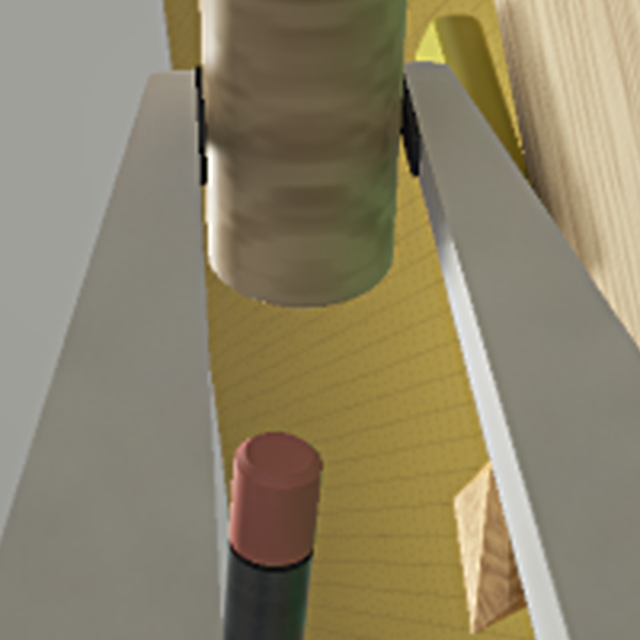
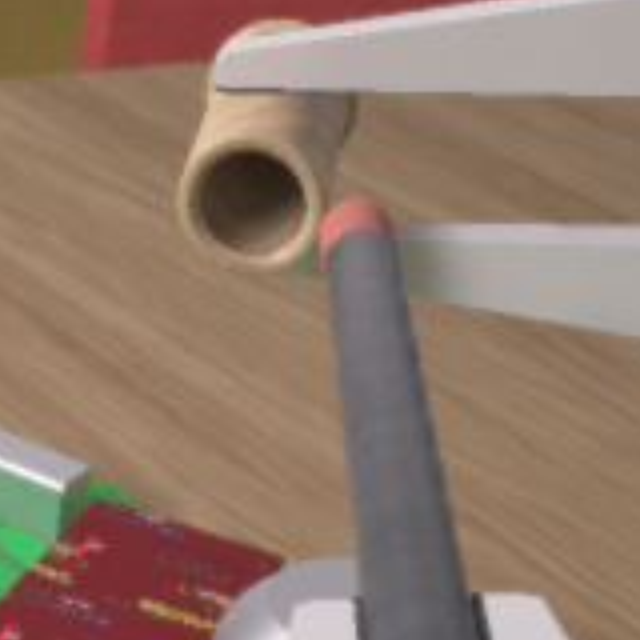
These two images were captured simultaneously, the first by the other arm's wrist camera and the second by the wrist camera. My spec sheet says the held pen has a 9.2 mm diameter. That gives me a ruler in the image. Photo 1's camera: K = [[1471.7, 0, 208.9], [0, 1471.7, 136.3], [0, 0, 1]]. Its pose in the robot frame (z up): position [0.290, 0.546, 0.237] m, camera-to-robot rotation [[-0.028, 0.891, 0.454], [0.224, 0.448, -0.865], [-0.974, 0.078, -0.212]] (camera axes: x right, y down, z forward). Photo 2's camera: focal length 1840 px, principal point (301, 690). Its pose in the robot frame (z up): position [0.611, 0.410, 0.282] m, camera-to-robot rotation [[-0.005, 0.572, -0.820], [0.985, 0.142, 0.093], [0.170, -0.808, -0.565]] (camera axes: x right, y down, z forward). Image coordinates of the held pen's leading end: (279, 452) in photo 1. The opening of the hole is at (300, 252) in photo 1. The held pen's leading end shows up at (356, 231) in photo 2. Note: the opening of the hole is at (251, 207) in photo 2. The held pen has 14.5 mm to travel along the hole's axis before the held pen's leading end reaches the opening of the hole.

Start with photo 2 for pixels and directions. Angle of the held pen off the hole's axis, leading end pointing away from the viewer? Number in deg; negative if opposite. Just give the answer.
+6
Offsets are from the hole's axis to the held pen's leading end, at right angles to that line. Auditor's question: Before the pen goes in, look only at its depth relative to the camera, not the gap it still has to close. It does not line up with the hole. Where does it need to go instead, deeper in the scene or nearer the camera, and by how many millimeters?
Deeper in the scene, 6.8 mm
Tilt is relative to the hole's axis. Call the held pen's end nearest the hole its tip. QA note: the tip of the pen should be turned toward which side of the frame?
Right
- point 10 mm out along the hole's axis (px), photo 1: (299, 324)
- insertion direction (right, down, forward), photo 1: [-0.02, -0.84, -0.54]
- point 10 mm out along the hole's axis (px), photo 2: (242, 239)
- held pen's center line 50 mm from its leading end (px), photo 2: (382, 398)
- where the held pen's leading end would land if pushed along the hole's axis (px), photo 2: (364, 185)
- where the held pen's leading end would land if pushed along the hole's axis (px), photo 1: (279, 345)
